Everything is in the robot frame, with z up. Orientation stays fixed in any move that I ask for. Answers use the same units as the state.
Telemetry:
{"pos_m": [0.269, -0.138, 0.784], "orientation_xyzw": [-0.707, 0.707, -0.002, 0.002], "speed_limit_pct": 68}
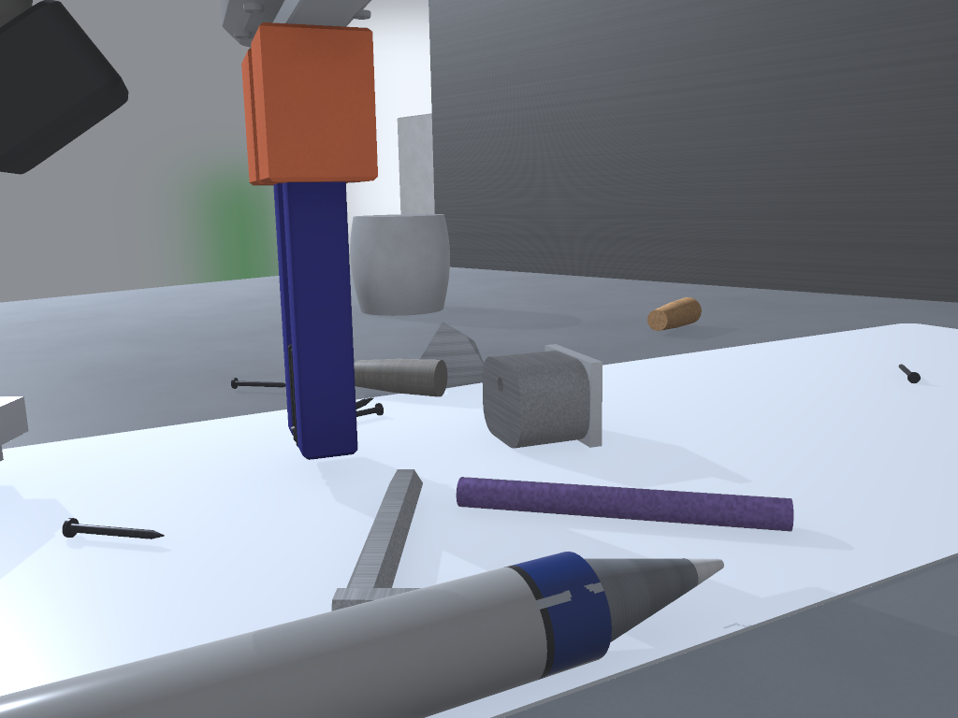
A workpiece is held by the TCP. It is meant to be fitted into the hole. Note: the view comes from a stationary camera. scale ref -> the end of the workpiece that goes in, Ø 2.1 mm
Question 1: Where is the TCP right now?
[0.269, -0.138, 0.784]
